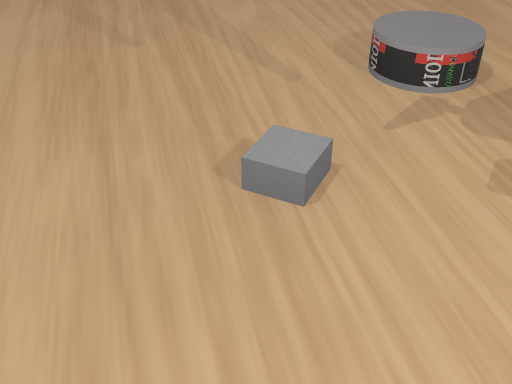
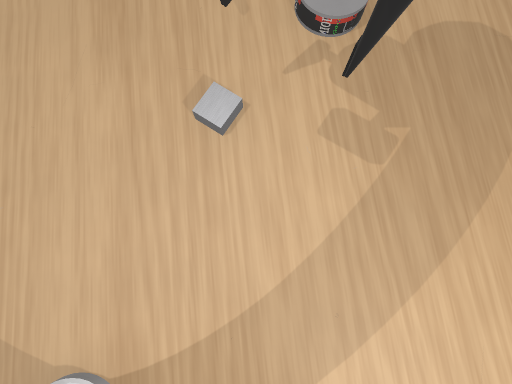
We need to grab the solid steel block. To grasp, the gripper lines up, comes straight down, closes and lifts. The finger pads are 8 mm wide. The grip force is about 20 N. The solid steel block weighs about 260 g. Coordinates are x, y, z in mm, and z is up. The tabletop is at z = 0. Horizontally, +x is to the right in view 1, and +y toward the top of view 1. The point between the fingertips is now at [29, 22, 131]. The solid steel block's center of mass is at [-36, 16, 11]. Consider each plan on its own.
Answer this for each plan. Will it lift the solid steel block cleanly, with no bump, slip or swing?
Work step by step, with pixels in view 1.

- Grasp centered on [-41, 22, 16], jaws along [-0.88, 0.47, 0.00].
Open fingertips: [199, 128] and [365, 172]
Their height above the table: 16 mm
Way in: clear.
The fingers overlap it by 5 mm from their tips.
Width at the pads: 37 mm
Once gripped, the pads press on it head-on.
Weight: about 260 g
Center of mass: [287, 163], 3 mm horizontally from the middle of where it's gripped
The pads can hold that.
Answer: Yes

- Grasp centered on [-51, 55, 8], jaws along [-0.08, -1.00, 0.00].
Open fingertips: [253, 180] and [266, 97]
Their height above the table: 8 mm
Way in: a finger hits the solid steel block at [260, 162].
Answer: No

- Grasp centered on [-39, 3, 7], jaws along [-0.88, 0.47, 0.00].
Open fingertips: [201, 158] and [373, 208]
Their height above the table: 7 mm
Way in: clear.
The fingers overlap it by 15 mm from their tips.
Width at the pads: 37 mm
Once gripped, the pads press on it head-on.
Weight: about 260 g
Center of mass: [287, 163], 13 mm horizontally from the middle of where it's gripped
The pads can hold that.
Answer: Yes
